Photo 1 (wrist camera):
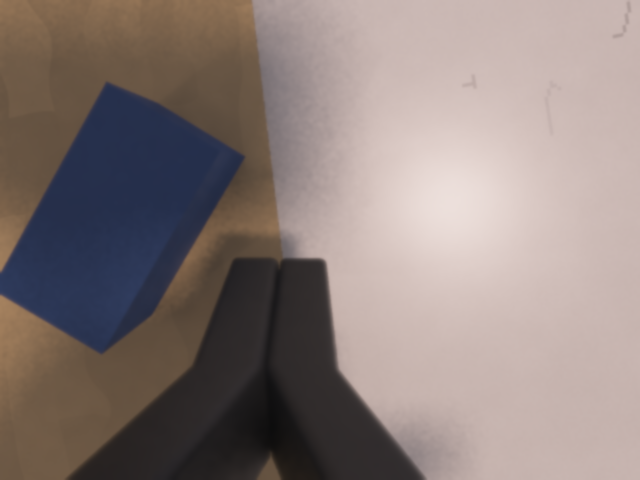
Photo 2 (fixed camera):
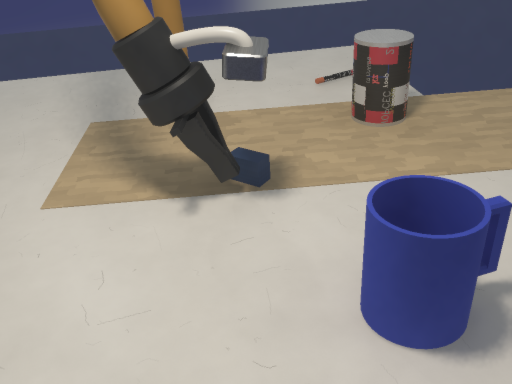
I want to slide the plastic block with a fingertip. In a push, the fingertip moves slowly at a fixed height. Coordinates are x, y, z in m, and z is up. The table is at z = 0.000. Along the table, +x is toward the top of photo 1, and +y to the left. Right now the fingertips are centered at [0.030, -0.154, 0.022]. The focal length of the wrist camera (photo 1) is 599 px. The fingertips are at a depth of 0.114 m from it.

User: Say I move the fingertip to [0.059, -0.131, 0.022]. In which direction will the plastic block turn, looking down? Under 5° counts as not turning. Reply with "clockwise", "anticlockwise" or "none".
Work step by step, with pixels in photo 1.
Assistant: The push goes from [281, 306] to [157, 150].
In photo 1, it goes mostly up.
The center of mass is at [132, 215]. Projected to the push's height, it's at [121, 217].
The push's line passes right of the center of mass.
Pushing up, right of the center of mass, turns it counterclockwise.
Answer: anticlockwise
